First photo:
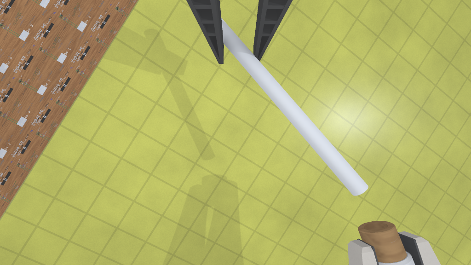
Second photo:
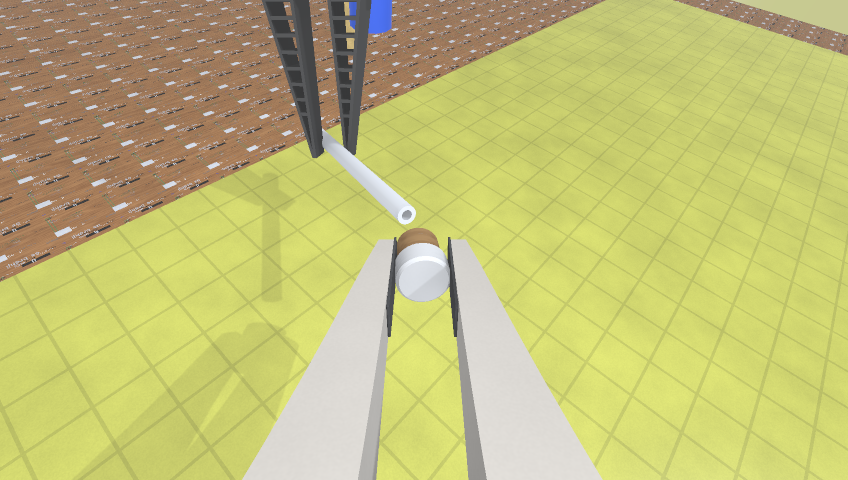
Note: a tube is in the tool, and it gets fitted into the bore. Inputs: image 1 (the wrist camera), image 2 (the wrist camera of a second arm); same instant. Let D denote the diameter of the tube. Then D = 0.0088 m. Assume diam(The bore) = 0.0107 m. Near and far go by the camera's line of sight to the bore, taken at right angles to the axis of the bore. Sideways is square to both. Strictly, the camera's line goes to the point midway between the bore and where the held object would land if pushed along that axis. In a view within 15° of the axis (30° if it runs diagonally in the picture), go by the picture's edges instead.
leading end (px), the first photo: (360, 190)
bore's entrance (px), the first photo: (375, 226)
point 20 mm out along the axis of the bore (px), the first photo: (360, 187)
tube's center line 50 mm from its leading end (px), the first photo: (295, 115)
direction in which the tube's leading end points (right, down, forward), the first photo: [0.61, 0.78, -0.15]
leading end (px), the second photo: (406, 215)
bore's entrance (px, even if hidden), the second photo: (417, 245)
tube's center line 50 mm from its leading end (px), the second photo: (363, 175)
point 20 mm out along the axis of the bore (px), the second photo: (412, 221)
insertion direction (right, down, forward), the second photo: [0.11, 0.49, -0.86]
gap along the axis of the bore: 19.5 mm
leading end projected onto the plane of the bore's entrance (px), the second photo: (410, 237)
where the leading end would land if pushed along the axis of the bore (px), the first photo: (375, 229)
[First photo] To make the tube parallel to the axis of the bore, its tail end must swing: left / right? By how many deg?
right, 19 degrees
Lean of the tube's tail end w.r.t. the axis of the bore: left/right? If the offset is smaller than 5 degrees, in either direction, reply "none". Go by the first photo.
left
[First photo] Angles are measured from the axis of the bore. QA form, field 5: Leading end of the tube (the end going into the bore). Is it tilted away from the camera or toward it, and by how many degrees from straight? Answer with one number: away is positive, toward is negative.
12°
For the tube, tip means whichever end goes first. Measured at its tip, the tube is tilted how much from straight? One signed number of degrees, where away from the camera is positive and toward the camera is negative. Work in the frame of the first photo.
+12°
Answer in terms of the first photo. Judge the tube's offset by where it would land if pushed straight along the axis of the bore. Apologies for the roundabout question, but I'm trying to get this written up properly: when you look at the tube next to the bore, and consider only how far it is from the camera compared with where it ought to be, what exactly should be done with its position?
Move it farther from the camera
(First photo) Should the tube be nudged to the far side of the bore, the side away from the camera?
Yes
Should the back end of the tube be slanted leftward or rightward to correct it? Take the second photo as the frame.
It should be slanted rightward.
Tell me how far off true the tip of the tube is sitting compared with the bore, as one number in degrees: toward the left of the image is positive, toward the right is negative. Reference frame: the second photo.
-22°
